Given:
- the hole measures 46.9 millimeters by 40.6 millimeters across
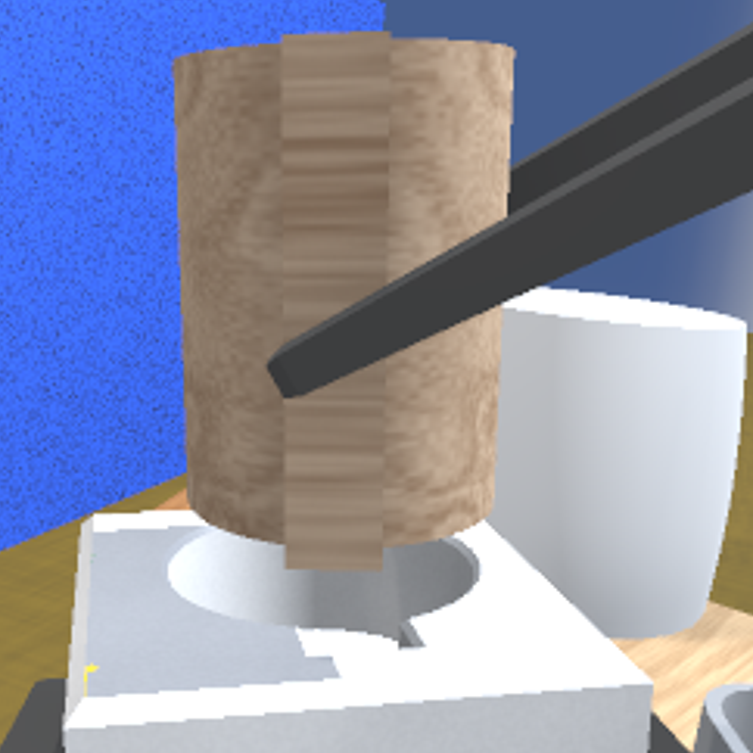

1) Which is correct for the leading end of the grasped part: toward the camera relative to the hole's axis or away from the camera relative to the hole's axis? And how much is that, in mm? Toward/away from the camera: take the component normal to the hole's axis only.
toward, 1.2 mm

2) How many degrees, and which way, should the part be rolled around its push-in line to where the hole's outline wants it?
13° counterclockwise.

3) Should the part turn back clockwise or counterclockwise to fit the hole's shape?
counterclockwise

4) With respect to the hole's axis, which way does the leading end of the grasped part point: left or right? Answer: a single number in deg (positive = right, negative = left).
0

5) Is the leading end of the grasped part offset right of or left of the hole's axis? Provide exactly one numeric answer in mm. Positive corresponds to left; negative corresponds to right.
-2.6

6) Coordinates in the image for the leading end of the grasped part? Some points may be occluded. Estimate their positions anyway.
[338, 494]

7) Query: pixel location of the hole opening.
[318, 559]

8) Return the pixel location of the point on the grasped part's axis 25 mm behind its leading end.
[339, 302]

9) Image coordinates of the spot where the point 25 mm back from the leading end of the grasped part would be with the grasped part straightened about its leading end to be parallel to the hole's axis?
[339, 302]

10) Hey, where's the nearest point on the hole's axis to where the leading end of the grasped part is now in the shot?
[318, 491]

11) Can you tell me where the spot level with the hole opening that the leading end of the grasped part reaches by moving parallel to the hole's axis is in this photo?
[338, 563]
